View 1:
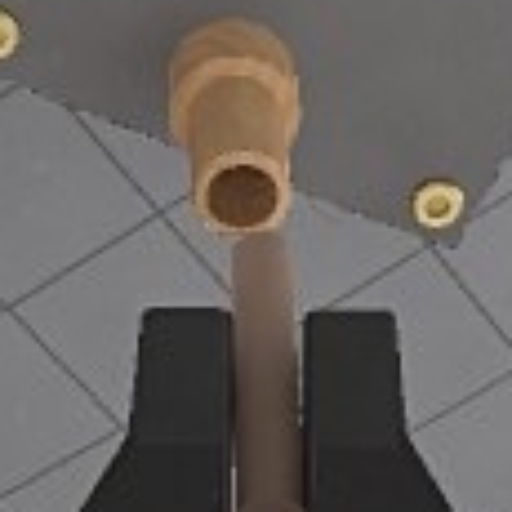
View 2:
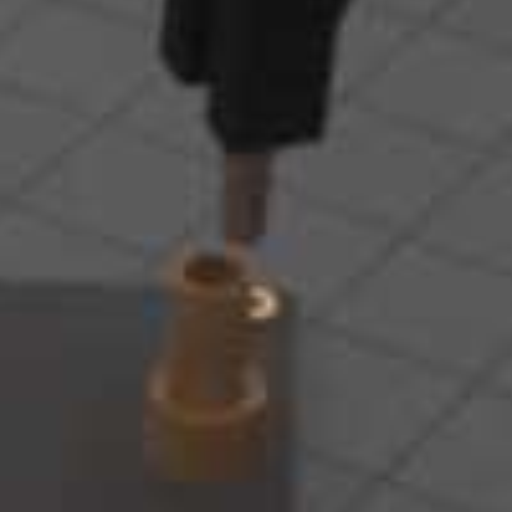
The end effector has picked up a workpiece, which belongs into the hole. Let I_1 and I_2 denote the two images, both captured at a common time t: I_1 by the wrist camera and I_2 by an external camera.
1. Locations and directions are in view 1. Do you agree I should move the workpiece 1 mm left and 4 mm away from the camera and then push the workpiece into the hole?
Not yet. That move goes the wrong way. Tilt the workpiece's tail end 2° right, pivoting on its tip. Shift the workpiece 1 mm left and 4 mm towards the camera. Then push it straight in.
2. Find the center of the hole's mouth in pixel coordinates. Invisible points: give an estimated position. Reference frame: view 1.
(242, 197)
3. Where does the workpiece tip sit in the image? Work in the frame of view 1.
(261, 255)
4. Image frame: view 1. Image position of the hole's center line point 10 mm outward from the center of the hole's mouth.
(247, 254)
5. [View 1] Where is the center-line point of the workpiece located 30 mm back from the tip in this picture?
(268, 464)
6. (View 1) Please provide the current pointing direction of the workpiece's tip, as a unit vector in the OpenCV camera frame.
[-0.03, -0.36, 0.93]
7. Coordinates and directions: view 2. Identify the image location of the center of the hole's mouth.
(212, 272)
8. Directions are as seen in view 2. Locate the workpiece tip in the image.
(241, 230)
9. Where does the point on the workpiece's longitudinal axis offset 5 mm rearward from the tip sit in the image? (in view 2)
(244, 194)
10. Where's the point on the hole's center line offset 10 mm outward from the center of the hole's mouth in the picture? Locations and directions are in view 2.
(215, 199)
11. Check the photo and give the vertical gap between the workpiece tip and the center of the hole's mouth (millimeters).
4 mm
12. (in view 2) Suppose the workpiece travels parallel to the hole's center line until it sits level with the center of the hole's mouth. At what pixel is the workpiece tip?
(240, 257)
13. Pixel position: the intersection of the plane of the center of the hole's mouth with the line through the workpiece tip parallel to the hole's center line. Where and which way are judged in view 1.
(259, 234)
